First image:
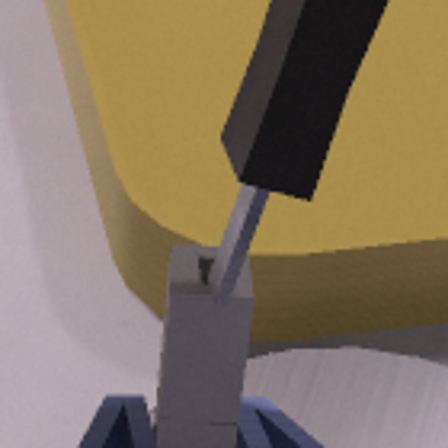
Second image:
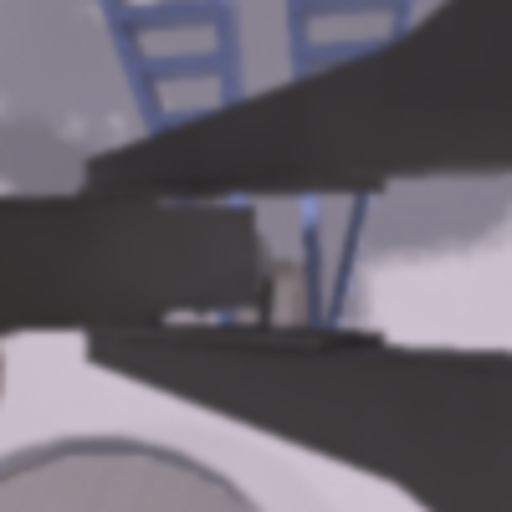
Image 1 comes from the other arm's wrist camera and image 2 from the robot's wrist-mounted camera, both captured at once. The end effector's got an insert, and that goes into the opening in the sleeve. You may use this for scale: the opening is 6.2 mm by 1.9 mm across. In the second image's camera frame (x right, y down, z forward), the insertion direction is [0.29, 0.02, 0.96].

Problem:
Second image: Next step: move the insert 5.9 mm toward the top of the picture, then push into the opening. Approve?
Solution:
No. That move goes the wrong way. Tilt the insert's back end 14° right, pivoting on its tip. Twist it 4° clockwise, as seen from its back end. Shift the insert 5.9 mm toward the bottom of the picture. Then slide it straight in.
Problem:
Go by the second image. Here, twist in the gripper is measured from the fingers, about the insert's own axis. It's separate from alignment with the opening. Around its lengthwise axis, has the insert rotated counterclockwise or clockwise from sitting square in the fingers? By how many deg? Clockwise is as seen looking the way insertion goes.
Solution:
Unclear from this view: somewhere between 6° clockwise and 23° counterclockwise. I'd look again from closer, or from another side.
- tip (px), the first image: [216, 292]
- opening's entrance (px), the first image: [210, 269]
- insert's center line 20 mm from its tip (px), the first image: [304, 56]
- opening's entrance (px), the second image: [266, 301]
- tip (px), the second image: [266, 255]
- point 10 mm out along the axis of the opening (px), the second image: [256, 302]
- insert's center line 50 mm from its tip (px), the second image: [95, 262]
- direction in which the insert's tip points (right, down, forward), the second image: [0.50, -0.01, 0.87]
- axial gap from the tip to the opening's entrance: 0.4 mm
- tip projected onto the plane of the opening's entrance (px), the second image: [266, 256]
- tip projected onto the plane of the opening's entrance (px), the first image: [216, 296]
